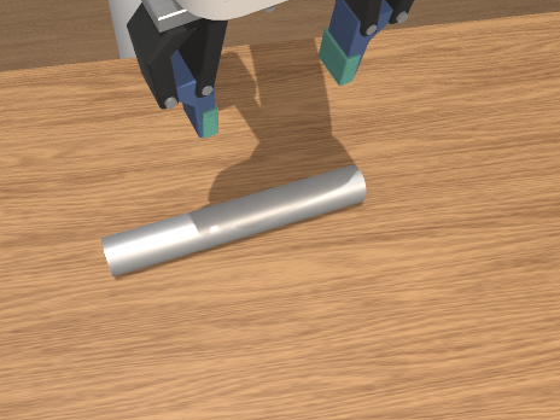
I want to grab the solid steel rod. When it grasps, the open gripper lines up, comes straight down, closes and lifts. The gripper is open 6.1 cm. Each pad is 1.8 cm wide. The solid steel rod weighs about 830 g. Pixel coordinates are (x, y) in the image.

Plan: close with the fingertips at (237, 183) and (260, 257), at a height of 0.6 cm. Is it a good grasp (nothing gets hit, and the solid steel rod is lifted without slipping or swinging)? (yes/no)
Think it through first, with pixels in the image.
Way in: clear.
The fingers overlap it by 2.1 cm from their tips.
Width at the pads: 2.8 cm
Once gripped, the pads press on it about 5° from head-on.
Weight: about 830 g
Center of mass: (235, 219), 1.0 cm horizontally from the middle of where it's gripped
The pads can hold that.
Answer: yes
